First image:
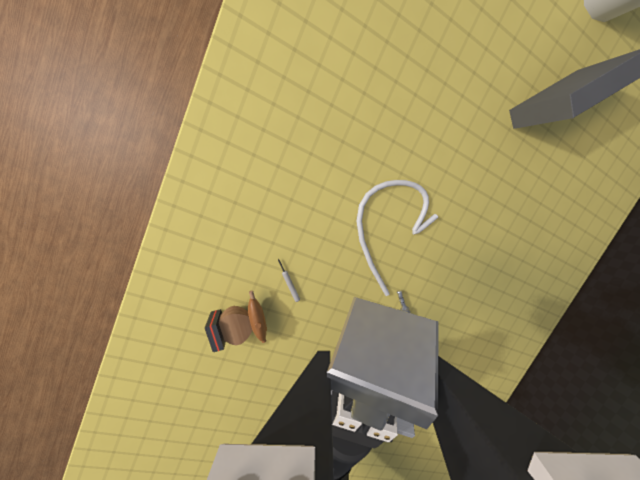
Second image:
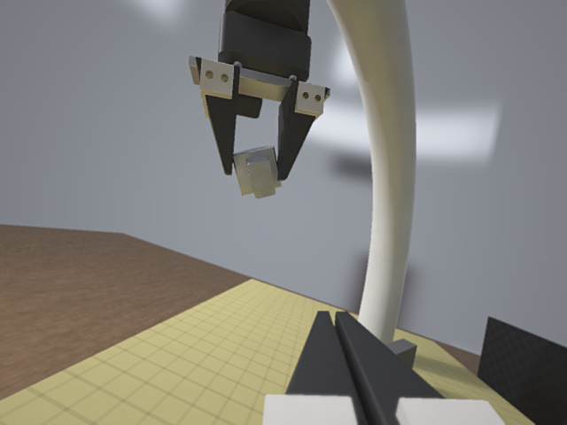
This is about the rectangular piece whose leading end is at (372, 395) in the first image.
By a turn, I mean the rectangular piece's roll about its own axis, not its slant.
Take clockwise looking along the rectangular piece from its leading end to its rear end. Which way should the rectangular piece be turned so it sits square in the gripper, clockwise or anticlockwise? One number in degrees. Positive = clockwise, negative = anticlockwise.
20
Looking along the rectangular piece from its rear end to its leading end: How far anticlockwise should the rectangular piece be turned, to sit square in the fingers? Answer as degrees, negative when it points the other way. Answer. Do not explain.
20
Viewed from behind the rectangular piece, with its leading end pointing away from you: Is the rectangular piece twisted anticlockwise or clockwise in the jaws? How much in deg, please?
Clockwise, 20 deg
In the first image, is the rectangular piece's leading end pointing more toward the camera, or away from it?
Away
